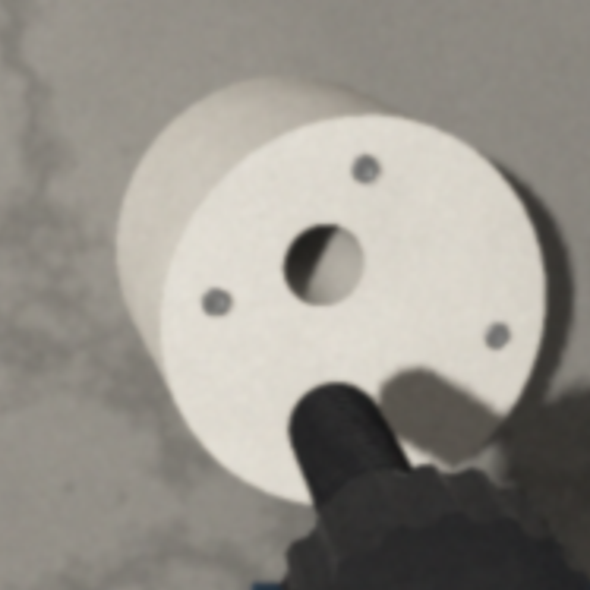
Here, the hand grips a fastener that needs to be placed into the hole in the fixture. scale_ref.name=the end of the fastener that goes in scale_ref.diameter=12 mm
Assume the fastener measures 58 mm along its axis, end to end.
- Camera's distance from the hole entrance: 22.2 cm
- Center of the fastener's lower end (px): (333, 425)

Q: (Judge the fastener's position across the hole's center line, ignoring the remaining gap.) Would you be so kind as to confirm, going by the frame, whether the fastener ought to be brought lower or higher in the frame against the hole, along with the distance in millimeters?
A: Higher, 9.0 mm

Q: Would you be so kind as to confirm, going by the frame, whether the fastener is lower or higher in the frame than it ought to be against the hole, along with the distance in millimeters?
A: Lower, 9.0 mm

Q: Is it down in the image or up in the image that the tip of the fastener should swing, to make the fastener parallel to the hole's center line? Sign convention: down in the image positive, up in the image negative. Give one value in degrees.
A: 0
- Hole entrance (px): (324, 265)

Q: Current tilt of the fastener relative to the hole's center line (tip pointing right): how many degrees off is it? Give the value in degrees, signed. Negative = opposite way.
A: 6

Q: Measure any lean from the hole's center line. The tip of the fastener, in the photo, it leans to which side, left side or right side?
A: right
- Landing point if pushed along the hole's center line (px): (254, 323)
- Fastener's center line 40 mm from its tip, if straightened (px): (442, 570)
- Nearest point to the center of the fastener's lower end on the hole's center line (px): (419, 355)
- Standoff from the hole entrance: 43.2 mm
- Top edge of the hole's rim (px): (327, 223)
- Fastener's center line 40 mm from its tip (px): (403, 572)
